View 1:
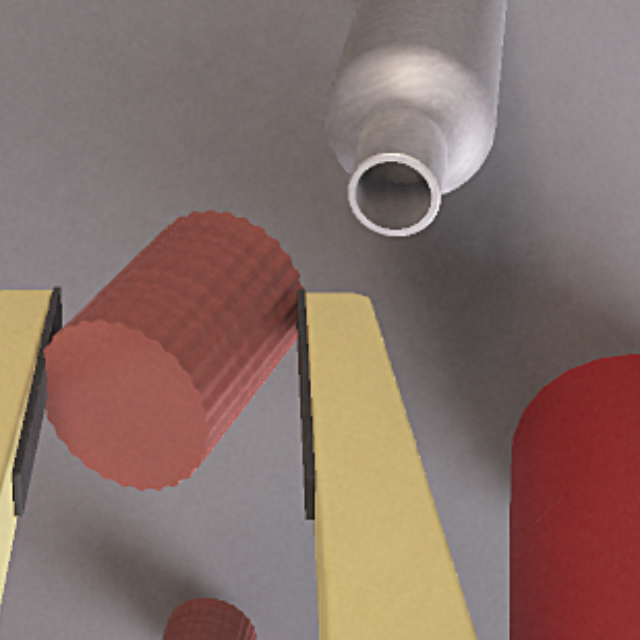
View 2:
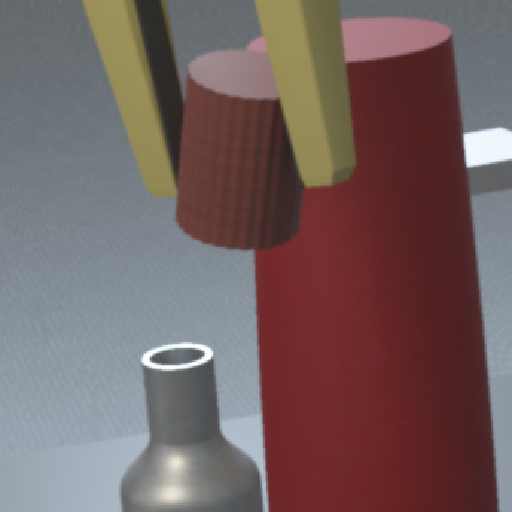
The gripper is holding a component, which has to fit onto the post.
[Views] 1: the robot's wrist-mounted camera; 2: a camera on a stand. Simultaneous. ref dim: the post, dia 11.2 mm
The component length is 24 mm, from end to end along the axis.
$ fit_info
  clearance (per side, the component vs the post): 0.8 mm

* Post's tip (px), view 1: (393, 195)
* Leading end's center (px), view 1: (226, 287)
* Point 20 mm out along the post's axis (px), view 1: (375, 282)
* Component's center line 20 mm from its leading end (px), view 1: (139, 386)
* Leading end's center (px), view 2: (237, 222)
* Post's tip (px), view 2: (177, 356)
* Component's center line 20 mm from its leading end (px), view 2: (249, 96)
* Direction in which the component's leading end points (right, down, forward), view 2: [-0.08, 0.87, 0.49]
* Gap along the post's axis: 23.8 mm
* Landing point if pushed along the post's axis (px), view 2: (250, 373)
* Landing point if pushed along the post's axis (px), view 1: (264, 186)
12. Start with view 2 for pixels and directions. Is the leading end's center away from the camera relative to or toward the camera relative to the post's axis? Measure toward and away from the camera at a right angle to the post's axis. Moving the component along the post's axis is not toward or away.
Toward
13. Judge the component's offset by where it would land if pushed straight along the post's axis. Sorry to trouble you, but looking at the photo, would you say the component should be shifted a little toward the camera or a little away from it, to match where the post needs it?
away
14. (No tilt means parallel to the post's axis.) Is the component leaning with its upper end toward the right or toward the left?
Its upper end is leaning toward the right.
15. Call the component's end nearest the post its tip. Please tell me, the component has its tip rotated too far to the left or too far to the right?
Too far to the left.
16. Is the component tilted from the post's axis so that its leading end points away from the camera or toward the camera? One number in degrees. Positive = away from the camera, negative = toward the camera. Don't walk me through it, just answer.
10
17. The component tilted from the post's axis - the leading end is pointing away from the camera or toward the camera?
Away
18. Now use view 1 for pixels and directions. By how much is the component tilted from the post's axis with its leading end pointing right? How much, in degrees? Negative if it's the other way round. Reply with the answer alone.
14
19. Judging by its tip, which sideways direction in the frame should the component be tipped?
Left
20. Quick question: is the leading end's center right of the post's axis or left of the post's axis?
Left
